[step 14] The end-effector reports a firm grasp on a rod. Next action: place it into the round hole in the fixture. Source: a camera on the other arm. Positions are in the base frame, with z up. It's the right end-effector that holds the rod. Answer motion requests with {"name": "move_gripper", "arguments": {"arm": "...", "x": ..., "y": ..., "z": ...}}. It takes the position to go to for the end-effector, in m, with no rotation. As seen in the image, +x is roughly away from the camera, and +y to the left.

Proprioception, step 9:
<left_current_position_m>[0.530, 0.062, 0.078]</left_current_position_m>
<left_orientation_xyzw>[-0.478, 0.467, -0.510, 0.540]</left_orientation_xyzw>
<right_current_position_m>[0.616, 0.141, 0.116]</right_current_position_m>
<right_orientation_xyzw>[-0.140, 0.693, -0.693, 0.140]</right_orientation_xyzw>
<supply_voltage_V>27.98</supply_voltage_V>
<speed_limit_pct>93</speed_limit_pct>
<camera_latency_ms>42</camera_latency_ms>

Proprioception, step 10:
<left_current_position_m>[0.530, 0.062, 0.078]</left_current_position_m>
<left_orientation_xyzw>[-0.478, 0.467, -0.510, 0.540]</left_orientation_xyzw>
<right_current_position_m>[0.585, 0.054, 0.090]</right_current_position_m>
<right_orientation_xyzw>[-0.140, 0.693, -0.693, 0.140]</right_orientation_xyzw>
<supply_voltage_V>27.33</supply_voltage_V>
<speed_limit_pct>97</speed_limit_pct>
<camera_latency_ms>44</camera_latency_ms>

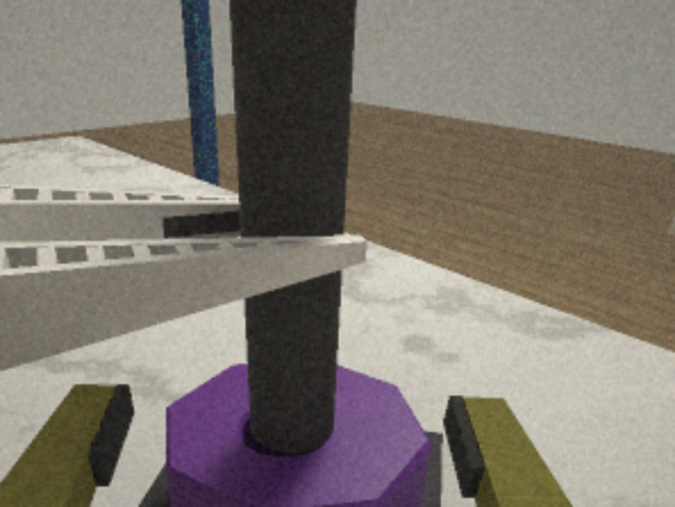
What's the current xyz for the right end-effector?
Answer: [0.585, 0.054, 0.090]
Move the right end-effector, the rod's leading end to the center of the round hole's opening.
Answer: {"name": "move_gripper", "arguments": {"arm": "right", "x": 0.586, "y": 0.056, "z": 0.088}}
